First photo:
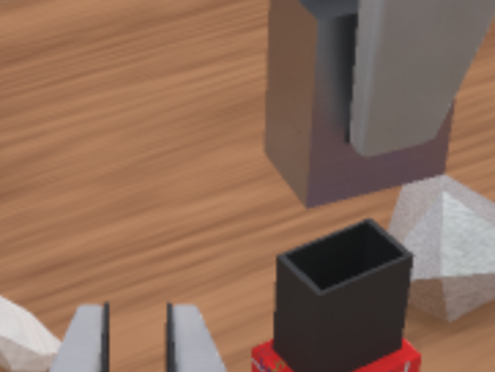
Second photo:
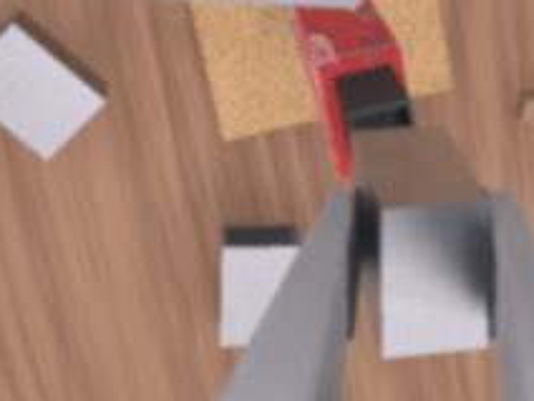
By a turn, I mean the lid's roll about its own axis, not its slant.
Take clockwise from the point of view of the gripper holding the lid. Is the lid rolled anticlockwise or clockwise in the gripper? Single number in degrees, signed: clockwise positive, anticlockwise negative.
0.1

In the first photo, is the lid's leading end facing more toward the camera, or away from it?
Away
